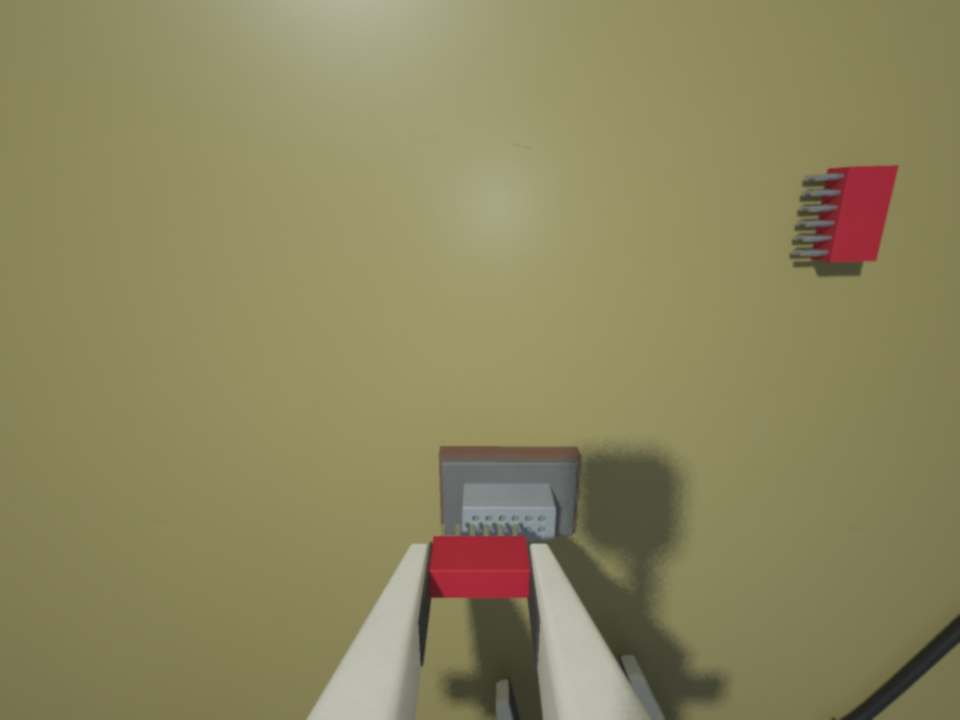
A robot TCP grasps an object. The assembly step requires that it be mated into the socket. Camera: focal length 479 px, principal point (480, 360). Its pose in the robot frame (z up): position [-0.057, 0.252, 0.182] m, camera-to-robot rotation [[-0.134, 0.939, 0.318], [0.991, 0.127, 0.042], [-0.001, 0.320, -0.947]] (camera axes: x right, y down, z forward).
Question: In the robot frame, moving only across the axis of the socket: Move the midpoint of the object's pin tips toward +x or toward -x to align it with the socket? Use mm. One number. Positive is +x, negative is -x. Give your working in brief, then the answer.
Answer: Move to the right ≈ 11.2 mm, along [-0.18, 0.98, 0.00]
Move further from the camera ≈ 5.2 mm, along [0.98, 0.18, 0.00]
x: 11.2 × -0.18 + 5.2 × 0.98 = 3.1 mm
Final answer: +3.1

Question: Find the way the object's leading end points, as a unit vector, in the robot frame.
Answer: [0.00, 0.00, -1.00]

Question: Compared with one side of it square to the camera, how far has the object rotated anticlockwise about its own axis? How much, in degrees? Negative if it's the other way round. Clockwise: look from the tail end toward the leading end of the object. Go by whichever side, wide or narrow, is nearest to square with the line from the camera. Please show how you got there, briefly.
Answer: Across its leading end, its midline runs from (444, 532) to (514, 532)
Square to the camera, that would run from (444, 532) to (514, 532)
So it's rolled about 0°
Final answer: 0

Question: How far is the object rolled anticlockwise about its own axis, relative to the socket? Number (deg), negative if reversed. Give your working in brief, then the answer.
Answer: Across its leading end, its midline runs from (444, 532) to (514, 532)
Matched to the socket, that would run from (444, 532) to (514, 532)
So it's rolled about 0°
Final answer: 0

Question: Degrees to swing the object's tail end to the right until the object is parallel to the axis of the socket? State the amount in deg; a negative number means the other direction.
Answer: 0

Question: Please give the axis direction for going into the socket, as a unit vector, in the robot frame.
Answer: [0.00, 0.00, -1.00]

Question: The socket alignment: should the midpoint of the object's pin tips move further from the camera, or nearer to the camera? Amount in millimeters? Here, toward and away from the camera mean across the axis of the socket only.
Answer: further, 5.2 mm

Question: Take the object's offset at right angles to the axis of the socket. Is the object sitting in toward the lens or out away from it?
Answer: in

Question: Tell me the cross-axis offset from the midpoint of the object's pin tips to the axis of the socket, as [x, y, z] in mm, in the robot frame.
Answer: [3.1, 11.9, 0.0]
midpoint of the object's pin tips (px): (479, 532)
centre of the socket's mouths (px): (508, 524)
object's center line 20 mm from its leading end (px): (479, 573)
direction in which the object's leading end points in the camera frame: [0.00, -0.32, 0.95]
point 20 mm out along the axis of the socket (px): (512, 562)
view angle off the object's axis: 39°
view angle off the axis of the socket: 38°
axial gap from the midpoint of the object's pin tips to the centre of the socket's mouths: 10.3 mm
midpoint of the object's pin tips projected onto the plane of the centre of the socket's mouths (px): (479, 514)
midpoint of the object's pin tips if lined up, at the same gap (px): (510, 542)
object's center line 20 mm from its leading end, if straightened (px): (479, 573)
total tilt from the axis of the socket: 0°
